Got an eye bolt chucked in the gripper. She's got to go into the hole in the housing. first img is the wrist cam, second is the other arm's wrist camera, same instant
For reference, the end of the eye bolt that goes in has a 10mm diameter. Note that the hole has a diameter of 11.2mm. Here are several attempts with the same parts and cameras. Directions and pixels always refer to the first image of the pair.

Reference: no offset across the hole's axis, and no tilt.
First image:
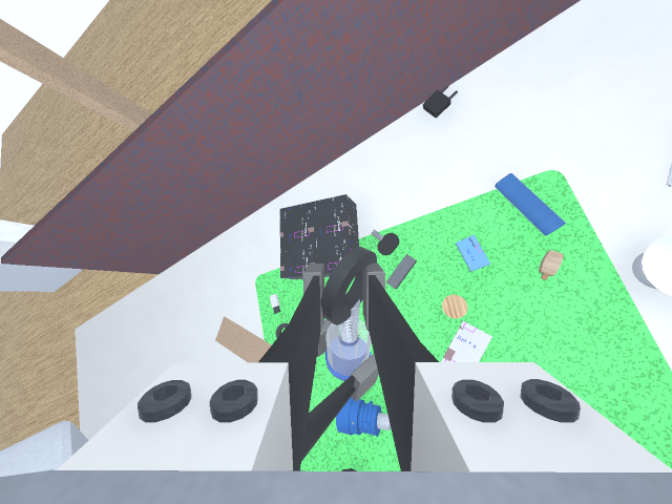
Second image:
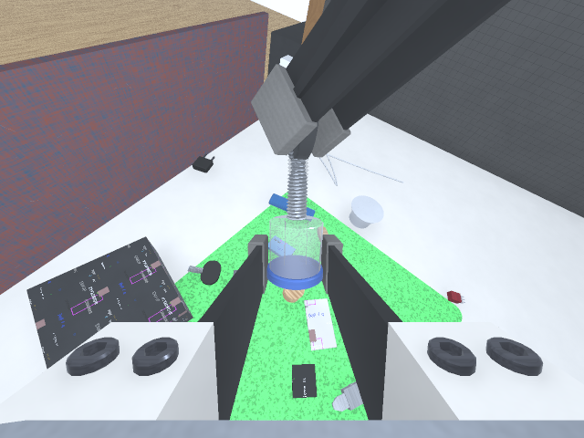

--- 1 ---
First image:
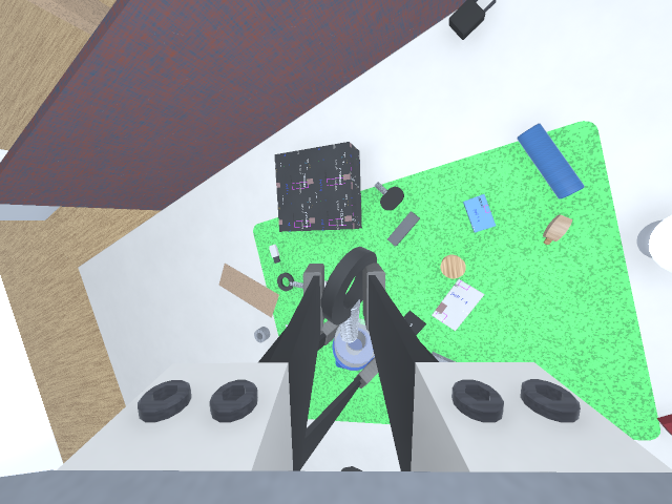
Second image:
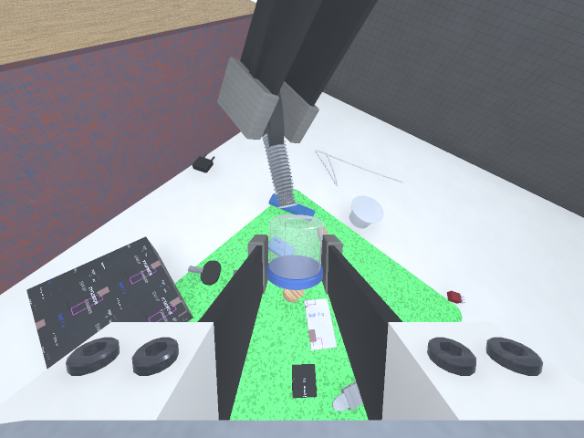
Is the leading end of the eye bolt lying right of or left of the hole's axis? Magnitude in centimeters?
0.49 cm left
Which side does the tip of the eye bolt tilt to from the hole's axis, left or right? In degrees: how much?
1° right
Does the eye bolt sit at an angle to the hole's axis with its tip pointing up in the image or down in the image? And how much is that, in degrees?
17° down
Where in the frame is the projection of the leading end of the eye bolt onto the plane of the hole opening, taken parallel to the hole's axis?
(348, 337)

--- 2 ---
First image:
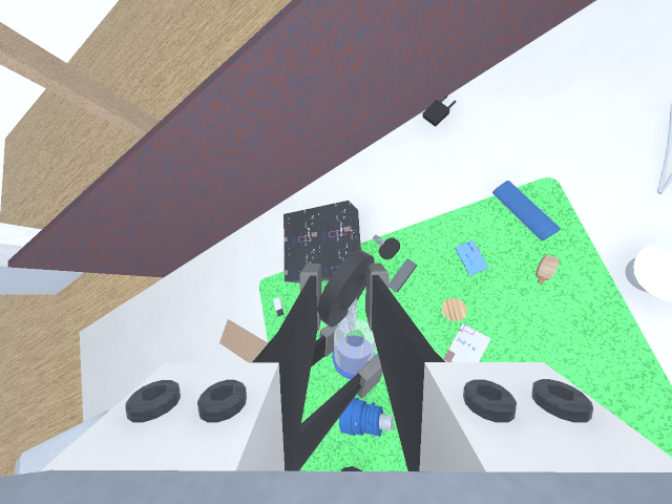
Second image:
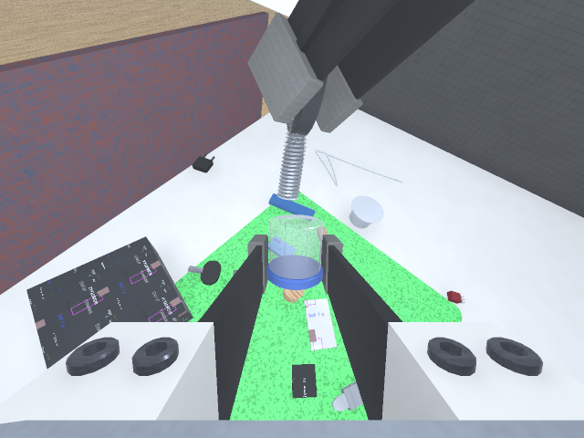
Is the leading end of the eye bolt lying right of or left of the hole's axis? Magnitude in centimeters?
0.52 cm left
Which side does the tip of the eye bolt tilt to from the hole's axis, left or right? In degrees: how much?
0°
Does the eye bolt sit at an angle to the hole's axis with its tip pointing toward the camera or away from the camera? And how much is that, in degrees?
10° away
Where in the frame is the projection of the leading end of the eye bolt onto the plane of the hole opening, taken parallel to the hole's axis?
(346, 334)

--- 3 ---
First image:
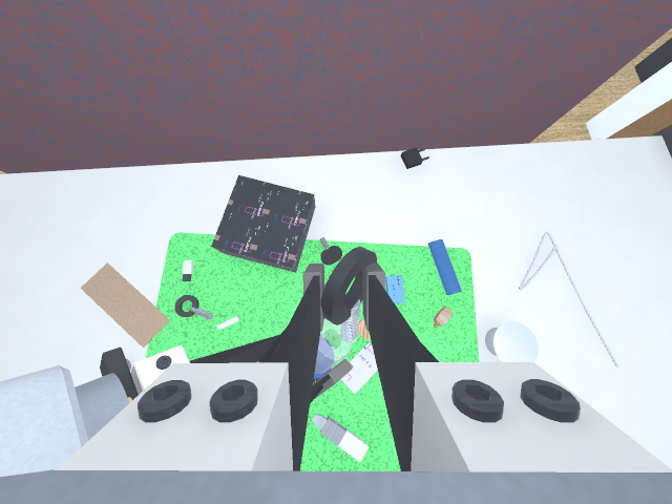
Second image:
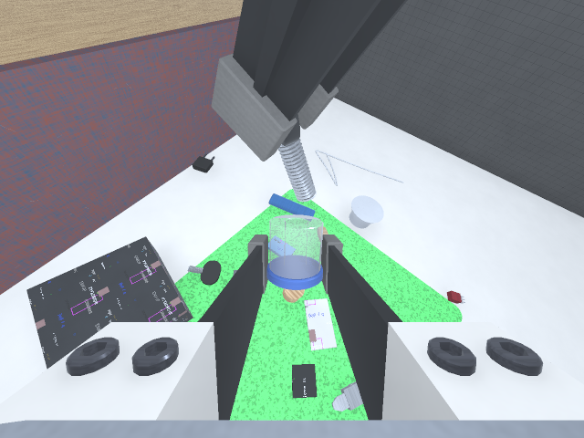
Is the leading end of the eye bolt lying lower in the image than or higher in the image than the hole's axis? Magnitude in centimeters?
0.44 cm lower
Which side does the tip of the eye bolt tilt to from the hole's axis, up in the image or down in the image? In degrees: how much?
21° down
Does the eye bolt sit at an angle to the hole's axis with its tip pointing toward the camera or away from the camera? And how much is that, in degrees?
23° away
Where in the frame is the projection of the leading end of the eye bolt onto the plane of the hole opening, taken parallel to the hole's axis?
(338, 343)

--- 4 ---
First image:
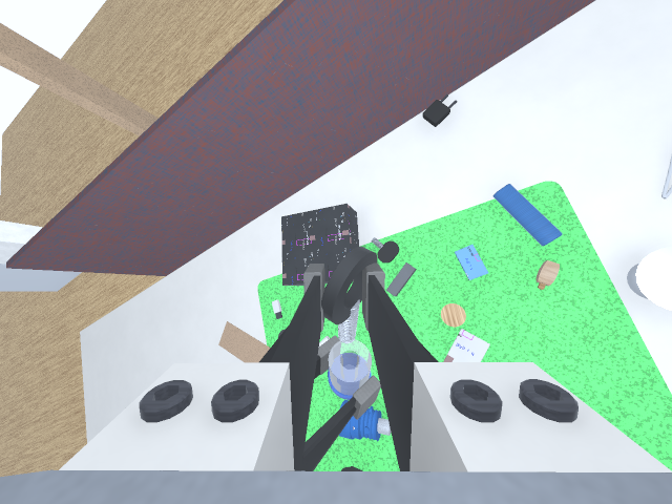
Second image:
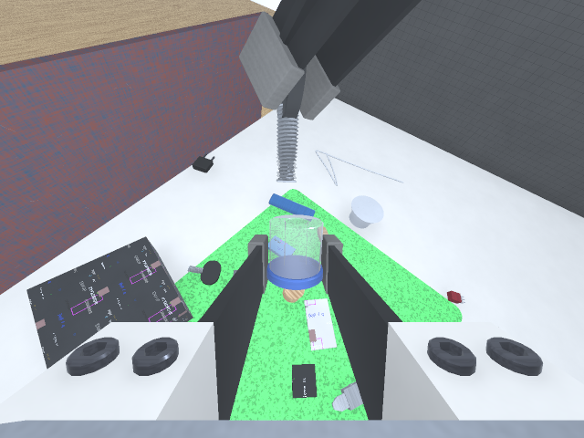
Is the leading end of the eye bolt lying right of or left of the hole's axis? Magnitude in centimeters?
0.23 cm left
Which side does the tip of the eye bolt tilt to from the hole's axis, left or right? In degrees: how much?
2° left
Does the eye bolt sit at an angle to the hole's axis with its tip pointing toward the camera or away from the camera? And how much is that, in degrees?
1° toward
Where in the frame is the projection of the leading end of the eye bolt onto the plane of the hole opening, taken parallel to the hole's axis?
(346, 350)
